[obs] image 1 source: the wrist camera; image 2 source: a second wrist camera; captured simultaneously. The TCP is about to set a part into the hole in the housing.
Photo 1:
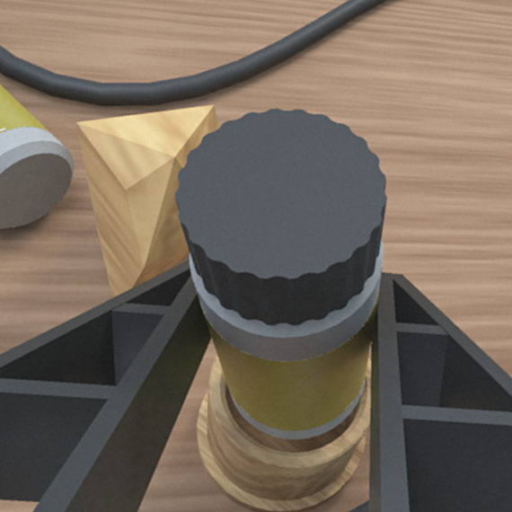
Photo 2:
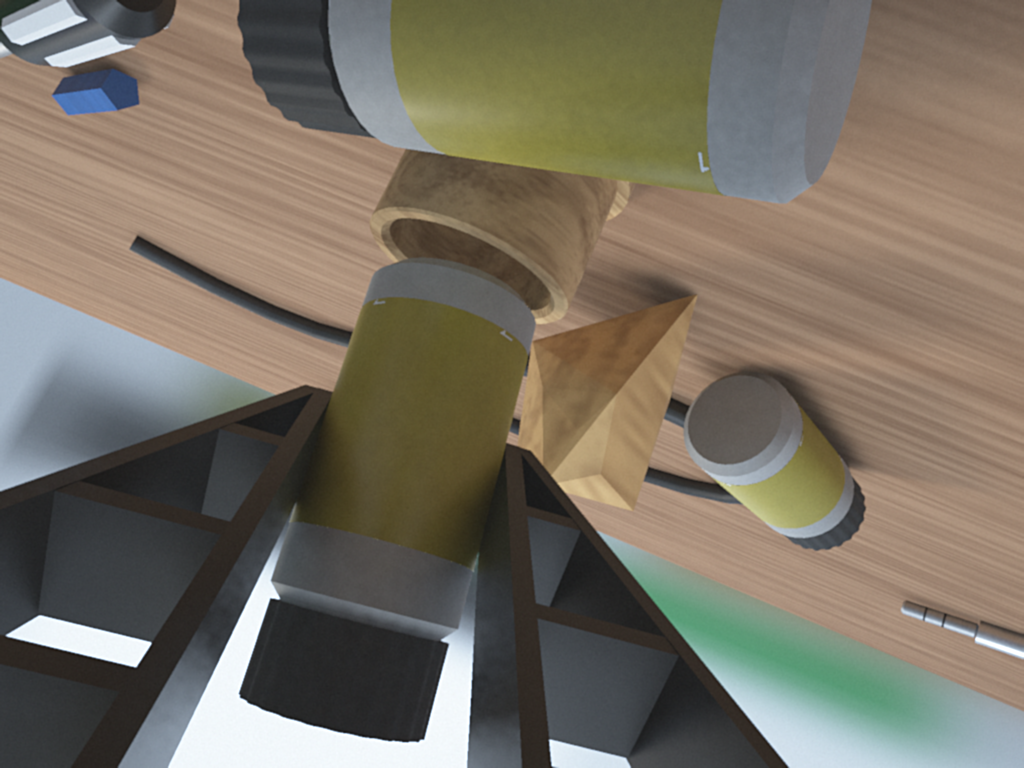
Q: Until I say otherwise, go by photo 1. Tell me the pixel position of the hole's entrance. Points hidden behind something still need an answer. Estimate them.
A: (295, 383)

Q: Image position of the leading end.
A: (297, 375)

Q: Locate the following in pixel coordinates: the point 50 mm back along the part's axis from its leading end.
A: (286, 236)

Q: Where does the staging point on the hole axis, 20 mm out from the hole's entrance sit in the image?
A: (309, 334)

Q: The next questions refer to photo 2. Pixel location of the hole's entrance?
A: (467, 272)

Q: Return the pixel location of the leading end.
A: (457, 294)

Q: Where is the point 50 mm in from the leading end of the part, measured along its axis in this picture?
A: (358, 629)

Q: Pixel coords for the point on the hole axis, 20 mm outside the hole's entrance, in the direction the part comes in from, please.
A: (413, 389)

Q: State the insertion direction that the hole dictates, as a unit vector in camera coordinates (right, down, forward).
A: [0.39, -0.89, 0.23]

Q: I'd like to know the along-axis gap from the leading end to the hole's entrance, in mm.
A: 3.9 mm

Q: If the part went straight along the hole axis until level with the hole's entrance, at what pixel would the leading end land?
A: (467, 272)

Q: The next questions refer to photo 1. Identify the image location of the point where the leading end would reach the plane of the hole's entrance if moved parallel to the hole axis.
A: (295, 383)

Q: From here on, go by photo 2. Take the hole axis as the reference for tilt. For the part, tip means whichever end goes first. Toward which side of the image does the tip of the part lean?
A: Left

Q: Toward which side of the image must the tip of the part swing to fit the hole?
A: Right

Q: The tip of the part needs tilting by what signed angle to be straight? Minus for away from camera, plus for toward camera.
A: +6°

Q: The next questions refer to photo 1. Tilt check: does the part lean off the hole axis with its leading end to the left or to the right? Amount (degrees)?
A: right, 7°

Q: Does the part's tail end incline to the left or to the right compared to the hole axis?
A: left
